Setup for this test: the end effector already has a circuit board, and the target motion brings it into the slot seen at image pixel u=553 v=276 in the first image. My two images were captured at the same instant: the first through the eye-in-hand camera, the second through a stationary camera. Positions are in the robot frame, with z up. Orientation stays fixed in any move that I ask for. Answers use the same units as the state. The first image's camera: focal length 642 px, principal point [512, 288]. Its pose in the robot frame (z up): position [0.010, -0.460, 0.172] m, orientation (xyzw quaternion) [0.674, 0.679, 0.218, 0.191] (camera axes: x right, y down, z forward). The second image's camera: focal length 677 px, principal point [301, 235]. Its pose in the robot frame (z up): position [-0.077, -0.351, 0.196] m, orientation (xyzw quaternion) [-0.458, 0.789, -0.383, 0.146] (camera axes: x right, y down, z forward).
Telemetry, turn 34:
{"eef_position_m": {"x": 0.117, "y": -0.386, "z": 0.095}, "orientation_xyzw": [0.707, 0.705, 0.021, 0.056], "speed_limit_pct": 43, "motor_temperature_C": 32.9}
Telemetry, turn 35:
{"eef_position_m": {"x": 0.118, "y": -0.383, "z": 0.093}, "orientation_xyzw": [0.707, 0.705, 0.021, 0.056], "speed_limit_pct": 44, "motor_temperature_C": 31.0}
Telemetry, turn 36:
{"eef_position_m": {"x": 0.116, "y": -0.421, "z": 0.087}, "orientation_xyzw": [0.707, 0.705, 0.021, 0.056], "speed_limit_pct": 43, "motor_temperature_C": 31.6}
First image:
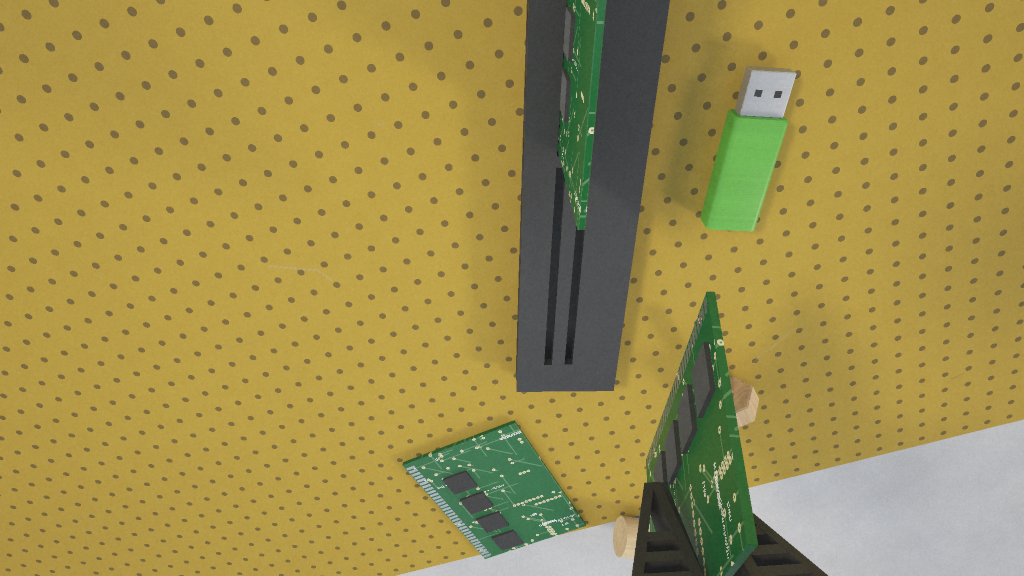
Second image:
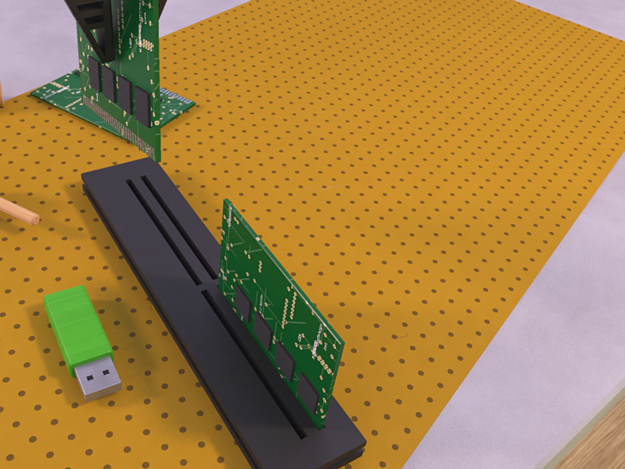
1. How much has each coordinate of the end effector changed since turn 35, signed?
{"x": -0.002, "y": -0.038, "z": -0.006}
